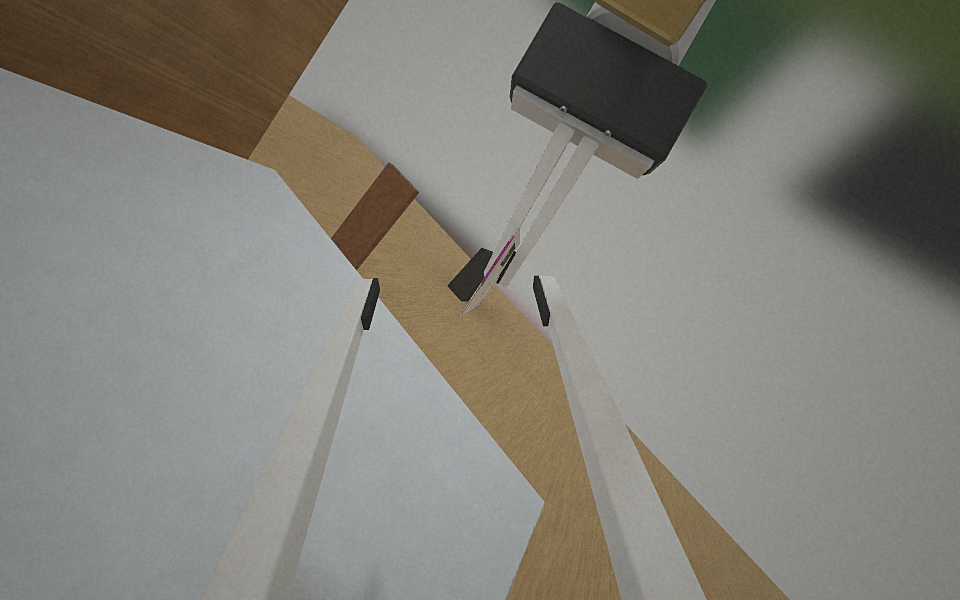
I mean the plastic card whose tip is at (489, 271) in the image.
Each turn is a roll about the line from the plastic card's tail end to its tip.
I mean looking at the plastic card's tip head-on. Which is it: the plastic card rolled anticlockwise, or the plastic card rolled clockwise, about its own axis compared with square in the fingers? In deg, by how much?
4° clockwise

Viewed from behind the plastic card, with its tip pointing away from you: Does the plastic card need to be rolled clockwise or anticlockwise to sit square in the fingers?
clockwise

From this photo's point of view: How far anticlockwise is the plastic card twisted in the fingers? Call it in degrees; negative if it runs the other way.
-4

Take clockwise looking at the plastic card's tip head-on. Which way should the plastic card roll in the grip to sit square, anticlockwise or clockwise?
anticlockwise
